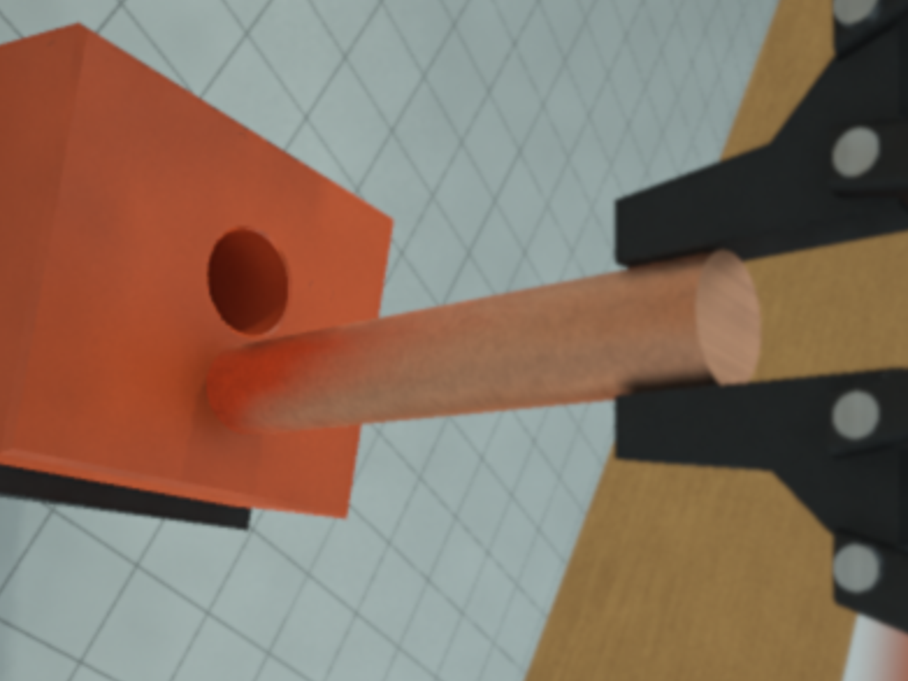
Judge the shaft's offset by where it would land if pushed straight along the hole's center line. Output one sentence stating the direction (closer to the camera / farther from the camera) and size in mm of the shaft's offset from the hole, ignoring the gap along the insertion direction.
The shaft is 6 mm closer to the camera.
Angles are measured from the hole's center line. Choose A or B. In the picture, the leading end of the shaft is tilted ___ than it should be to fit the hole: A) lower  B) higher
A
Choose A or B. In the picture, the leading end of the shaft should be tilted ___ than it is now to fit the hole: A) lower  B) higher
B
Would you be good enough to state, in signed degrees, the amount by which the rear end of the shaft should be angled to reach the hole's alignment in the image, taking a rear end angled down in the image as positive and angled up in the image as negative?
+6°
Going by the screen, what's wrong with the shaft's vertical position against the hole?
It's low
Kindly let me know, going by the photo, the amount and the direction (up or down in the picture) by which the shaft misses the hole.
Down, 19 mm
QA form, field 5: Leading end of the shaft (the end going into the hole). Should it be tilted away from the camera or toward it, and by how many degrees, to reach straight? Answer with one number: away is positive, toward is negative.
-7°
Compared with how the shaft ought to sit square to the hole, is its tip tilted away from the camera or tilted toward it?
Away from the camera
